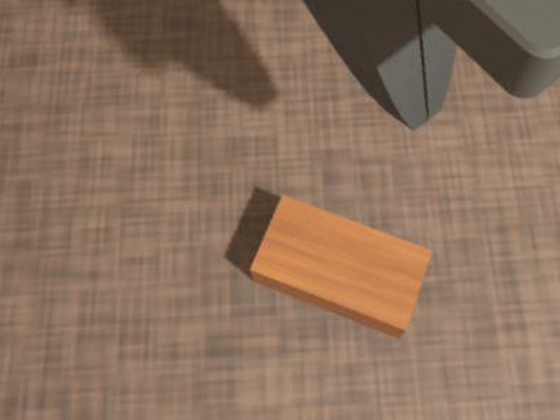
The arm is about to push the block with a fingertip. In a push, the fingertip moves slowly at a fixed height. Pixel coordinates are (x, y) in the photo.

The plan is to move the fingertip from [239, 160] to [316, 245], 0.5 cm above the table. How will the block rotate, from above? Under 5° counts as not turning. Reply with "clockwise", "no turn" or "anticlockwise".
no turn
